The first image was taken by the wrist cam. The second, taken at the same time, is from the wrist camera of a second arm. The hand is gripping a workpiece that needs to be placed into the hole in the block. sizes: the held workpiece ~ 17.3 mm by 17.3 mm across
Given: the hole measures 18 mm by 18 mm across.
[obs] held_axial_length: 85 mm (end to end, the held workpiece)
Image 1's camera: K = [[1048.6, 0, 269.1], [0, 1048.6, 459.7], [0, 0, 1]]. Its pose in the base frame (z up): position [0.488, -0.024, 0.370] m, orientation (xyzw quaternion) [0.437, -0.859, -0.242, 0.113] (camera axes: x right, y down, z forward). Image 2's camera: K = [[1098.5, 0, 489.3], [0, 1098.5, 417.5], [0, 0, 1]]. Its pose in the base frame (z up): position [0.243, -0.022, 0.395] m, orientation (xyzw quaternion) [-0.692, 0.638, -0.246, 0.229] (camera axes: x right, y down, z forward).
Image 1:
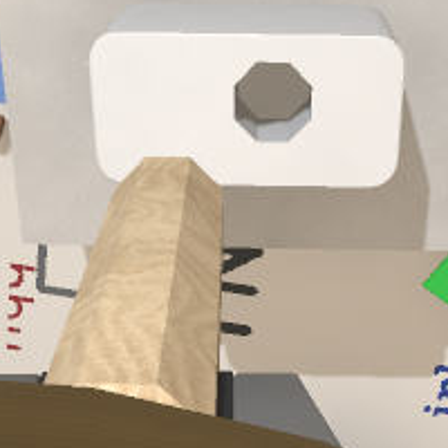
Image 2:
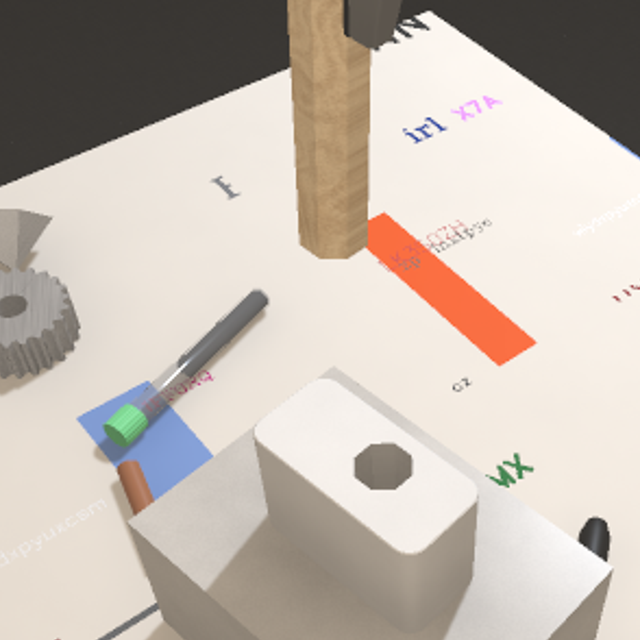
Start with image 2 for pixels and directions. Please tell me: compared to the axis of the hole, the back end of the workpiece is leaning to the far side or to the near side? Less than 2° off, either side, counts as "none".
none
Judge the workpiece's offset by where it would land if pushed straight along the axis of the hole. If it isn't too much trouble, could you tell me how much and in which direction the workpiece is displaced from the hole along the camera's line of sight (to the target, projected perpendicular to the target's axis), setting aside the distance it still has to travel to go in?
12.1 mm away from the camera
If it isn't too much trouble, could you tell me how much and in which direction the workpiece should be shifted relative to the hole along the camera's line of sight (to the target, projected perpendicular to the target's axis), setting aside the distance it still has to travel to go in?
12.1 mm toward the camera
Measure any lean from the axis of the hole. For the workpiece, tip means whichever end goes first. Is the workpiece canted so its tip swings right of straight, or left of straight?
Left
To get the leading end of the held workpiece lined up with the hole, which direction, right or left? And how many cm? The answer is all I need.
right, 0.98 cm
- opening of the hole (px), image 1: [272, 103]
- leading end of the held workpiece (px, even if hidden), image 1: [170, 209]
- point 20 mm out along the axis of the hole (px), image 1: [271, 123]
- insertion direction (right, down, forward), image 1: [0.02, -0.51, 0.86]
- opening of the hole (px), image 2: [383, 466]
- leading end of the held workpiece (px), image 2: [333, 238]
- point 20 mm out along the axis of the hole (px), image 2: [381, 426]
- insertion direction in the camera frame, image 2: [-0.05, 0.63, 0.77]
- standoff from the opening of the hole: 8.37 cm
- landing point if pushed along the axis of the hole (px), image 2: [350, 438]
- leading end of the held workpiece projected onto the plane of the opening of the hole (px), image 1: [206, 97]
